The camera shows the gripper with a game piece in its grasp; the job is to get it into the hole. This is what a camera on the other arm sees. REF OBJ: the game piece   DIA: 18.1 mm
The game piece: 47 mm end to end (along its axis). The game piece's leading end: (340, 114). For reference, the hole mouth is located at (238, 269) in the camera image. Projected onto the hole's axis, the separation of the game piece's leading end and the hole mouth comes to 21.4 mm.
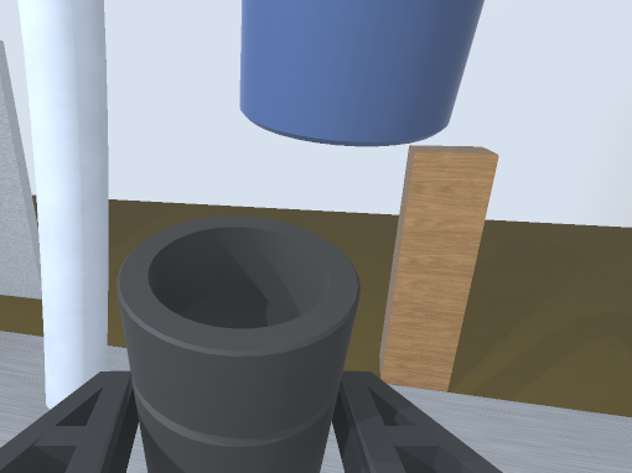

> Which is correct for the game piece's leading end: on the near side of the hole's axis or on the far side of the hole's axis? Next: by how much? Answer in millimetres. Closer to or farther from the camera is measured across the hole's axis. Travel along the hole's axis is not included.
5.7 mm to the near side
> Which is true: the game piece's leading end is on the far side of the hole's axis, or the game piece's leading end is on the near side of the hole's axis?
Near side
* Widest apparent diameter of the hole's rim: 181 px
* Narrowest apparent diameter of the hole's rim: 101 px
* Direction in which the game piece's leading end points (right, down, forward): [-0.02, 0.80, 0.60]
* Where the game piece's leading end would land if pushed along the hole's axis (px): (312, 302)
